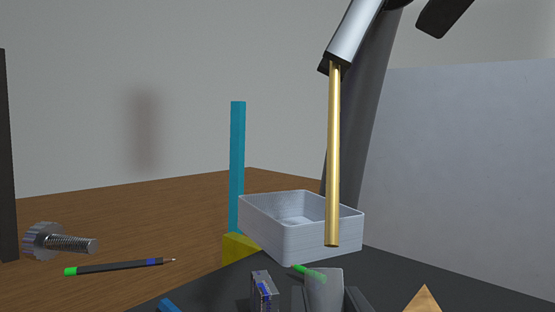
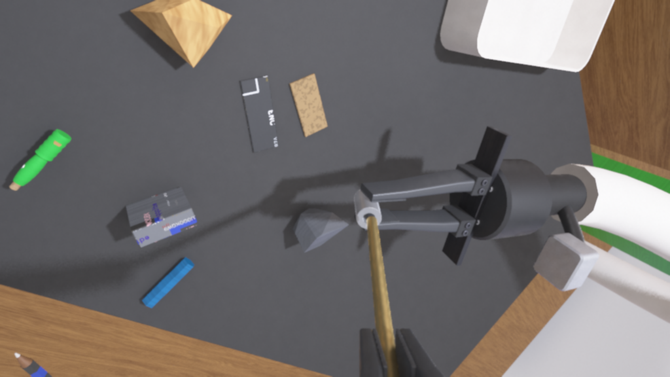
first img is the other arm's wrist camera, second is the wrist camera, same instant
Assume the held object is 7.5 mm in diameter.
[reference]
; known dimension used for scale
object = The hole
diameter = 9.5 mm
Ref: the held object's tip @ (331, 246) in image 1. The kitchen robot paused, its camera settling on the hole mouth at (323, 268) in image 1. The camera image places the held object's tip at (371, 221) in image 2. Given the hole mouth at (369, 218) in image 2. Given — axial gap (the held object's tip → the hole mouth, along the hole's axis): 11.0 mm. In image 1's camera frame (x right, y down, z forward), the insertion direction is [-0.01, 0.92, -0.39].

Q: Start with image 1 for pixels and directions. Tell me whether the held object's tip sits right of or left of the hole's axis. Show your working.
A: Tip at (331, 246), hole at (323, 268)
Gap along the axis ≈ 11.0 mm
Pushed straight in, it lands at (332, 268)
Its miss has a component of 9.3 px right
Scale that way ≈ 2.04 px/mm
Offset = 9.3 / 2.04 = 4.6 mm
=> right
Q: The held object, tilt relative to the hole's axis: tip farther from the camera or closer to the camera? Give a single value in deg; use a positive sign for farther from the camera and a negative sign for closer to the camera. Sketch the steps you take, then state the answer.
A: Tip at (331, 246)
50 mm back along its center line: (333, 158)
If it were straight, that would be at (326, 155)
The difference has a component of 2.8 px farther from the camera
At about 0.67 px/mm, that's 2.8 / 0.67 = 4.2 mm
Its rear end leans asin(4.2 / 50) = 5° that way, so its tip points closer to the camera
=> -5
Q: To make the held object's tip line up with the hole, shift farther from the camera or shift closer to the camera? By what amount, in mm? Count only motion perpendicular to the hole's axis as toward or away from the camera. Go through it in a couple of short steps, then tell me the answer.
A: Image 1: tip at (331, 246), hole at (323, 268)
Image 2: tip at (371, 221), hole at (369, 218)
Let g be the gap along the axis, d the offset away from image 1's camera, and s the offset to the right in image 1
s ≈ 4.6 mm
In image 1 it looks 10.9 mm out along the axis: 1.0 g - 0.05 d = 10.9
In image 2 it looks 1.6 mm across the axis (right is positive): -0.87 d + 0.5 s = 1.6
Solving: g = 10.9 mm, d = 0.8 mm
=> closer, 0.8 mm
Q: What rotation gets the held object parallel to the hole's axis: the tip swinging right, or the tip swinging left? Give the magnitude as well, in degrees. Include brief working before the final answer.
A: Tip at (331, 246)
50 mm back along its center line: (333, 158)
If it were straight, that would be at (326, 155)
The difference has a component of 6.4 px right
At about 1.75 px/mm, that's 6.4 / 1.75 = 3.7 mm
Its rear end leans asin(3.7 / 50) = 4° that way, so its tip points left
=> right, 4°
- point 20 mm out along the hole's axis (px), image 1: (321, 227)
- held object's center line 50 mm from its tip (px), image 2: (376, 258)
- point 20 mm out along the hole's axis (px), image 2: (371, 233)
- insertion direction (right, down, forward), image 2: [-0.02, -0.45, 0.89]
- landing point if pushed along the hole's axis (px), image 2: (370, 213)
